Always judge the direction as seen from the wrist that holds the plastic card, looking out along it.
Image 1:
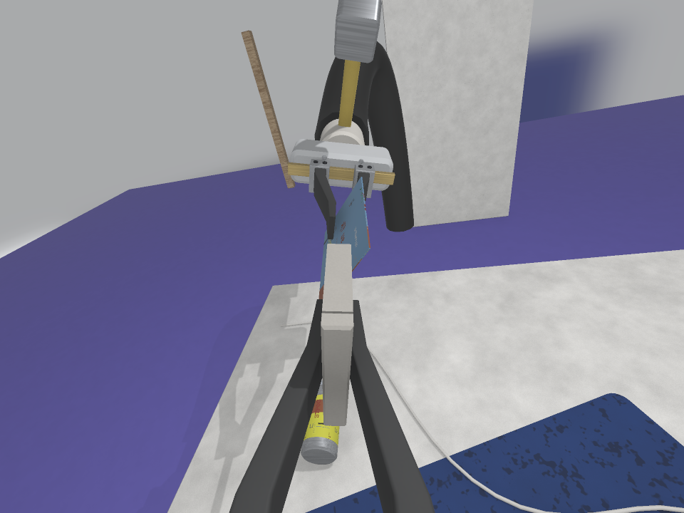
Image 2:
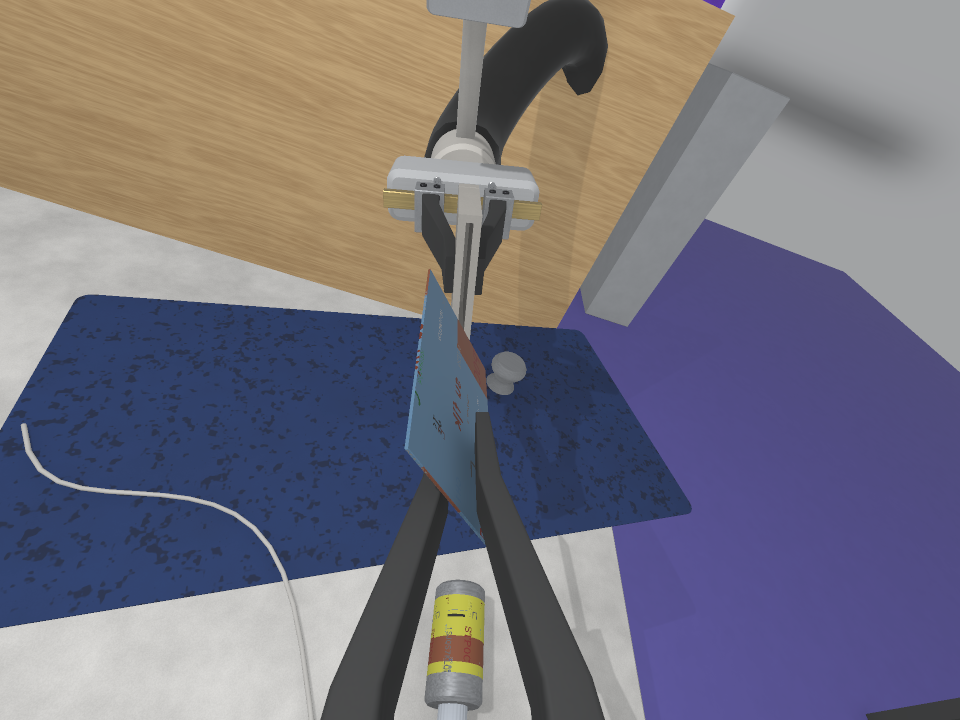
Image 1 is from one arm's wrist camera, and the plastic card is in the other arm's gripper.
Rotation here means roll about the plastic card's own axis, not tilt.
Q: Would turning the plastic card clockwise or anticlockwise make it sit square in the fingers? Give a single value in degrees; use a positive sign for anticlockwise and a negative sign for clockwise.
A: -24
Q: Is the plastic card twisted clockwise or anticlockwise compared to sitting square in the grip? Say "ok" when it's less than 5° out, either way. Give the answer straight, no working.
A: Anticlockwise
